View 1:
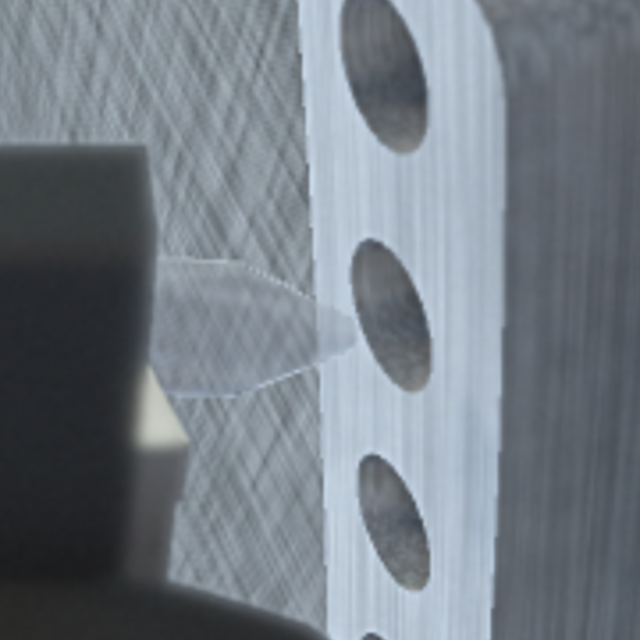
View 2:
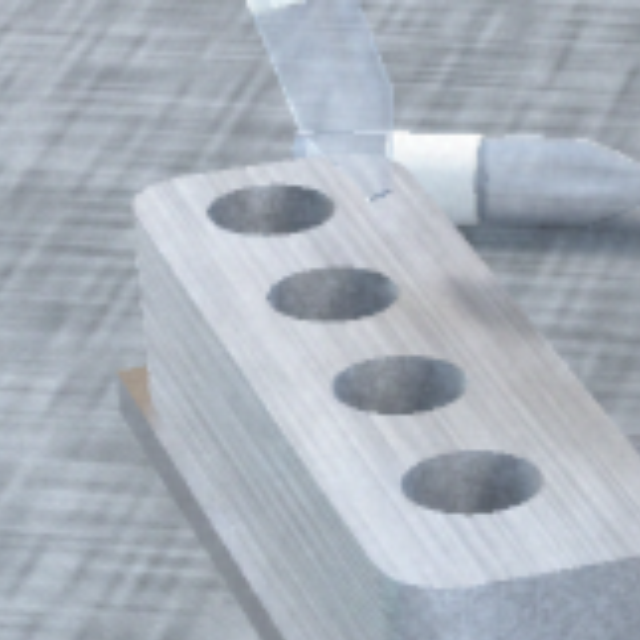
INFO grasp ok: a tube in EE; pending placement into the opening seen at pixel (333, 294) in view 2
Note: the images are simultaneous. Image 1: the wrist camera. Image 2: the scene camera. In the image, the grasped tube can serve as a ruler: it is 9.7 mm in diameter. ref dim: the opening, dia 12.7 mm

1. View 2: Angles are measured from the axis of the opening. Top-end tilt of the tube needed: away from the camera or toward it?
The top end needs tilting 10.9° toward the camera.
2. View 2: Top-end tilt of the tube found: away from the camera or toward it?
The top end is tilted 10.9° away from the camera.
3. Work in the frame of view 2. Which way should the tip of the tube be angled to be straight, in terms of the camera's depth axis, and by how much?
Away from the camera, 10.9°
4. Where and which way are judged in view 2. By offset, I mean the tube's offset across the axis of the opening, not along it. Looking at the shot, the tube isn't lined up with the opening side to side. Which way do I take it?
Left
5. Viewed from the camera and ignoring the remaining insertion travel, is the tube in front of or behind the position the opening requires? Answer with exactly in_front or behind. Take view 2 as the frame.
behind
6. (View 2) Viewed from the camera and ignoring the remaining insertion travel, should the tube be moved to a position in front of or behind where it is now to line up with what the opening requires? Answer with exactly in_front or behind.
in_front
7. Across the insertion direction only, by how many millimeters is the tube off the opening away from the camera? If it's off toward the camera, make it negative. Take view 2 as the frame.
+6.6 mm
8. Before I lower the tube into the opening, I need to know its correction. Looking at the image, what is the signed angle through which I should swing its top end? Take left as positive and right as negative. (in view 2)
-17.9°
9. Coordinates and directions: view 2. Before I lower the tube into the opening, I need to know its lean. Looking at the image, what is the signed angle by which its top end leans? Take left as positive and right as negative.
17.9°
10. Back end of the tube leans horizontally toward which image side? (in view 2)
Left
